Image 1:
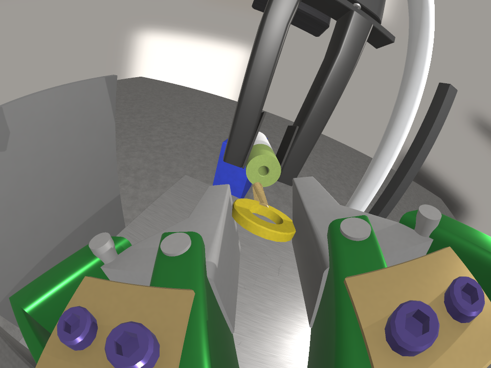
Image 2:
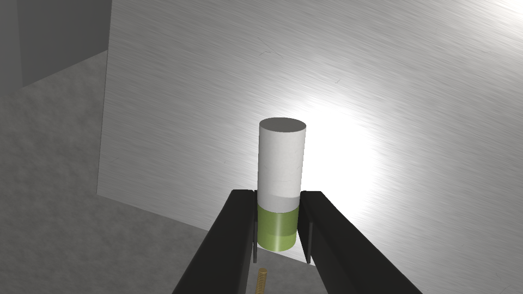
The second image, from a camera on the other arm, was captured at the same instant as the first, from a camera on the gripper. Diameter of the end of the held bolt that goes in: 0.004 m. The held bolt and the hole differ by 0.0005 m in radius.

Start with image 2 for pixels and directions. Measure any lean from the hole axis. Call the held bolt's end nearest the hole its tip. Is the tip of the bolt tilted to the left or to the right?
The tip is tilted to the right.

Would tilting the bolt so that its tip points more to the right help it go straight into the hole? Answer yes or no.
no

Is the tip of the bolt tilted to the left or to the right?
The tip is tilted to the right.

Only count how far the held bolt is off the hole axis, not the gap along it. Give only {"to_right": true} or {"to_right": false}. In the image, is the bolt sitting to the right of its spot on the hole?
{"to_right": false}

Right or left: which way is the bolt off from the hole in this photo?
It's off to the left.

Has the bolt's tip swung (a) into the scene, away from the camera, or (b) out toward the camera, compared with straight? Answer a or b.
a

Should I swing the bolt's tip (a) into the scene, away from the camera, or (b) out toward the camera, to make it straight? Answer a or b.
b

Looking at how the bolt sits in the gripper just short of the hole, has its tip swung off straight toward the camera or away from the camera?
Its tip has swung 11° away from the camera.
